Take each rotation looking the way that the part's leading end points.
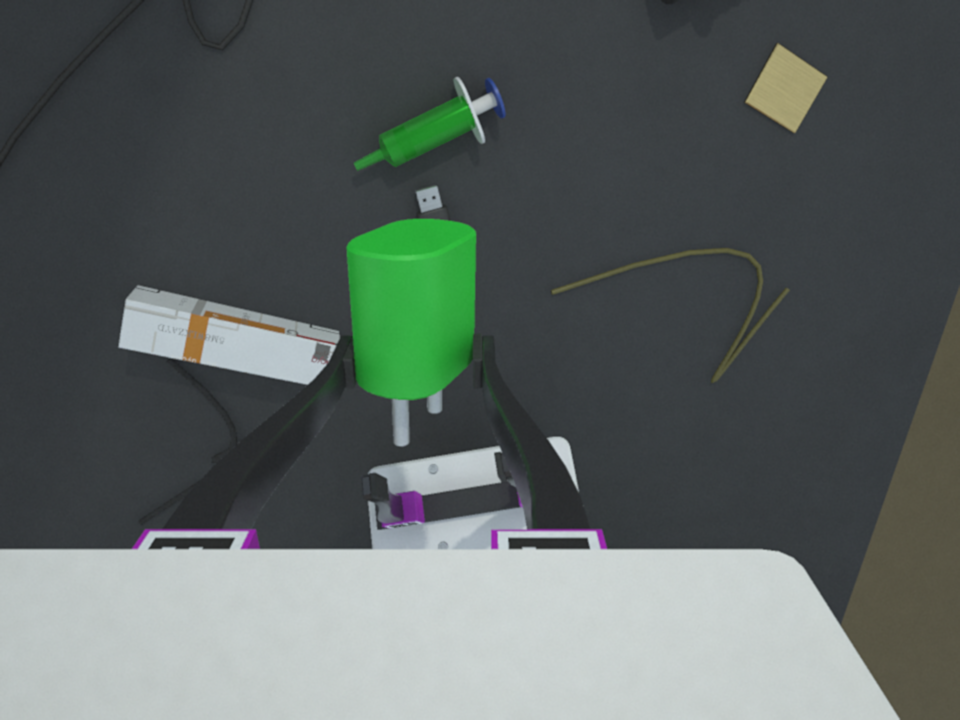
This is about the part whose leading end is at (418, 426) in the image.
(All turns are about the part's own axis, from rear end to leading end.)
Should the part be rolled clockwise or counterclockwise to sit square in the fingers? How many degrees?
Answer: Counterclockwise, 25°
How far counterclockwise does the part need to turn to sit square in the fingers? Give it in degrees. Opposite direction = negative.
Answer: +25
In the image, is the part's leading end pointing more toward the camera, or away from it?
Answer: Away
